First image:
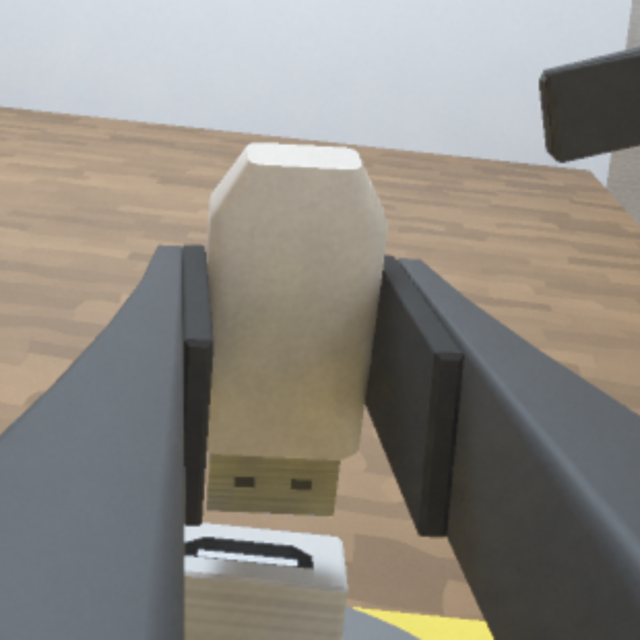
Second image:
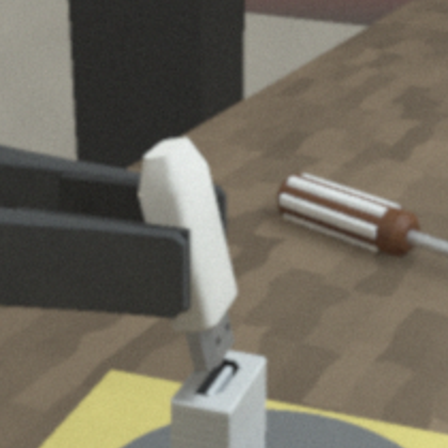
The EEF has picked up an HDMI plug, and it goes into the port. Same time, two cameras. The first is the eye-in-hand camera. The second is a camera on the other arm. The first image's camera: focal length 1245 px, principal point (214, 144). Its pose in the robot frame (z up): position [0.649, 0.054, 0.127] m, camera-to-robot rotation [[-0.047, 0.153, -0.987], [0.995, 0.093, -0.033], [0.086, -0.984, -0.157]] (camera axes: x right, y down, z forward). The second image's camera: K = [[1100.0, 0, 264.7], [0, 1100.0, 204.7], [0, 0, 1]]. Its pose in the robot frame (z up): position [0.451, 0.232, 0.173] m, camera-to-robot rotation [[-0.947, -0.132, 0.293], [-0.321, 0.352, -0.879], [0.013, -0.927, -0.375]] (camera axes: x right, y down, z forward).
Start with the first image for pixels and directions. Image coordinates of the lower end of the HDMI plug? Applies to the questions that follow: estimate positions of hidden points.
(268, 502)
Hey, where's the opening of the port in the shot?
(248, 551)
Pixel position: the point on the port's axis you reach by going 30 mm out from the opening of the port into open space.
(273, 292)
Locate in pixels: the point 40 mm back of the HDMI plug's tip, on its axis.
(301, 174)
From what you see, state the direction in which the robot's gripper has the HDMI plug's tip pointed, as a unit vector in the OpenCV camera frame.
[-0.07, 0.92, 0.38]
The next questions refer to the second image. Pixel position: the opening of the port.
(219, 377)
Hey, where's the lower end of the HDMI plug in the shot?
(216, 354)
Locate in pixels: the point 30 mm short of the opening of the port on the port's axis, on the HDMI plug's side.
(219, 237)
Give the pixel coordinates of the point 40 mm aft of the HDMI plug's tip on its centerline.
(168, 157)
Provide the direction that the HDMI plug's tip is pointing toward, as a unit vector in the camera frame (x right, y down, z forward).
[0.21, 0.93, 0.29]
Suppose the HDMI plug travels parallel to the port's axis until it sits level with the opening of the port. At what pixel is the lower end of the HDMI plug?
(217, 381)
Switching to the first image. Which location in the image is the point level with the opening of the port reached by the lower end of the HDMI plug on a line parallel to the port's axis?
(263, 552)
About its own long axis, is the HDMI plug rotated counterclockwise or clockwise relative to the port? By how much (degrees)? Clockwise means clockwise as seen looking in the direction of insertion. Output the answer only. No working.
Counterclockwise, 4°
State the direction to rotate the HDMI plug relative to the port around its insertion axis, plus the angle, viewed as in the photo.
clockwise, 4°
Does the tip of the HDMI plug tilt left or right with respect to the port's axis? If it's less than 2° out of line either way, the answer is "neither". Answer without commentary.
neither
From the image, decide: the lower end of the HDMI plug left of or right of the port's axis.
Right
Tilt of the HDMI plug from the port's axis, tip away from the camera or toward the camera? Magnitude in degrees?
Away, 14°
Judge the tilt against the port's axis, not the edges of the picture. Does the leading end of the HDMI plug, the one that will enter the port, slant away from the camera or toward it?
away
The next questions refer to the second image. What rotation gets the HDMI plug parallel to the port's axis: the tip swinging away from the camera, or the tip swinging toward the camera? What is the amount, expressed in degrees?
Away, 5°
